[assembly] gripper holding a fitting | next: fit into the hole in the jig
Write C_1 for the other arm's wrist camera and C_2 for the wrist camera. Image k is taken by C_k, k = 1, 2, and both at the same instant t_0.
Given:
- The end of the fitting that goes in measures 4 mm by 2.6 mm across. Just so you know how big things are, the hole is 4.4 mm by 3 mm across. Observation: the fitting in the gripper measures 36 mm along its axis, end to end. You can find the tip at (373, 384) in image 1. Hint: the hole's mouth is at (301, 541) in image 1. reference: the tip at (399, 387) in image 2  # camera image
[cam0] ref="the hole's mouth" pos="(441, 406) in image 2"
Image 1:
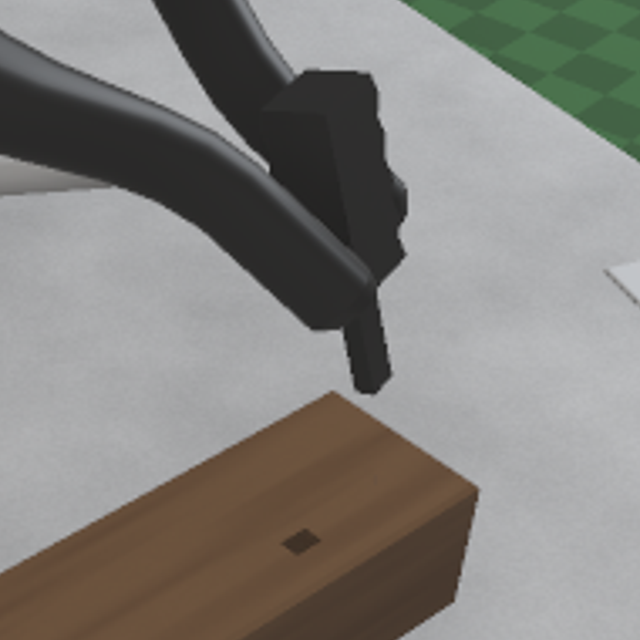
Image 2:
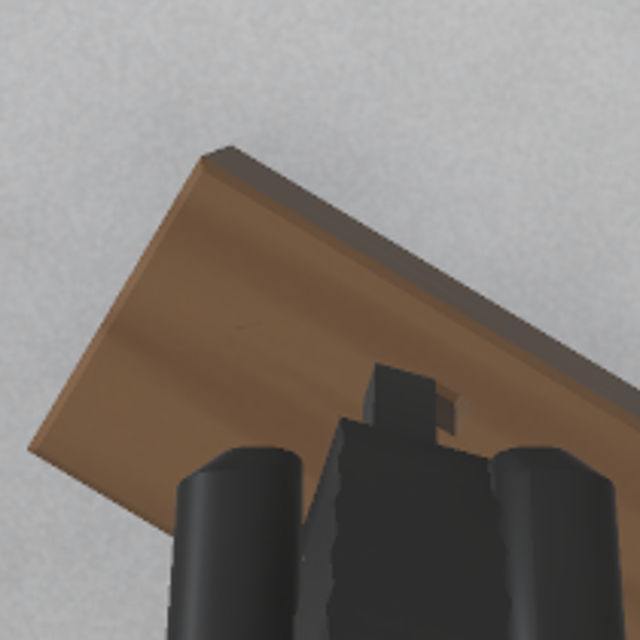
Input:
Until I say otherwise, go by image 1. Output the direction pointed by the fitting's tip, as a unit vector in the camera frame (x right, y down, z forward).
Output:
[0.25, 0.72, 0.64]
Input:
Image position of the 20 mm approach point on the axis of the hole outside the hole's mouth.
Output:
(317, 414)
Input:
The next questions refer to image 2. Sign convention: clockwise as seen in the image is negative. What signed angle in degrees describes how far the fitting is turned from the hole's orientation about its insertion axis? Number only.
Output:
13
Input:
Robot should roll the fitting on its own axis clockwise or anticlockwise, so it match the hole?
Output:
clockwise
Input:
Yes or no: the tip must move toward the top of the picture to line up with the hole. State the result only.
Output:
no
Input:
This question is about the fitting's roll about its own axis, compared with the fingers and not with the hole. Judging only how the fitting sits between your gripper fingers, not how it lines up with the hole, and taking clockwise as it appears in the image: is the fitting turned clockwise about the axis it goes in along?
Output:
Yes
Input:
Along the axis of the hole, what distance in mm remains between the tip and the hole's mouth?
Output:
24 mm
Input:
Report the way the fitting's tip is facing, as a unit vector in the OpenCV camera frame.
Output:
[0.01, -0.33, 0.94]
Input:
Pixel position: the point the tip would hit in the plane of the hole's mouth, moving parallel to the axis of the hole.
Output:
(407, 334)
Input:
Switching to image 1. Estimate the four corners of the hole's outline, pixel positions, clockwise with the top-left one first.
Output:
(280, 543), (305, 528), (322, 540), (297, 555)
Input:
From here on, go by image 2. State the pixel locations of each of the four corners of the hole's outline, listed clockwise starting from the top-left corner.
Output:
(427, 375), (475, 404), (455, 437), (407, 408)
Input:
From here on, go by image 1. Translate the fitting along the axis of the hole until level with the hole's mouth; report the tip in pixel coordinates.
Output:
(350, 538)
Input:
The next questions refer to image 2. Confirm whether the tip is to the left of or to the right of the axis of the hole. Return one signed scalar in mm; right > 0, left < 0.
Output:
-3
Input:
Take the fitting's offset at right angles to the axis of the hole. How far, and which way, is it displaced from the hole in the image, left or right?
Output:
3 mm left
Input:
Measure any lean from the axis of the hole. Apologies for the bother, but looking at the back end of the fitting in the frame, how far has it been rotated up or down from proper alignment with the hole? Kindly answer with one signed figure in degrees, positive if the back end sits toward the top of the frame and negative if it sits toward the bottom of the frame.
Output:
-17°
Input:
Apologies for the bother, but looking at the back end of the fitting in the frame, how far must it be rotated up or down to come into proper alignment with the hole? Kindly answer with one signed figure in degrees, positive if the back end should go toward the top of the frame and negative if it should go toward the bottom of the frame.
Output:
+17°
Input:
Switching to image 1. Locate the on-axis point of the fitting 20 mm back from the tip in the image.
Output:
(342, 230)
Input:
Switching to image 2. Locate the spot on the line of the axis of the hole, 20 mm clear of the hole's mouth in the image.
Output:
(440, 461)
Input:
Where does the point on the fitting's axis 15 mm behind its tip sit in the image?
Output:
(397, 506)
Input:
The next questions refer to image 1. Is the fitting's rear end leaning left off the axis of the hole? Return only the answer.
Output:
yes
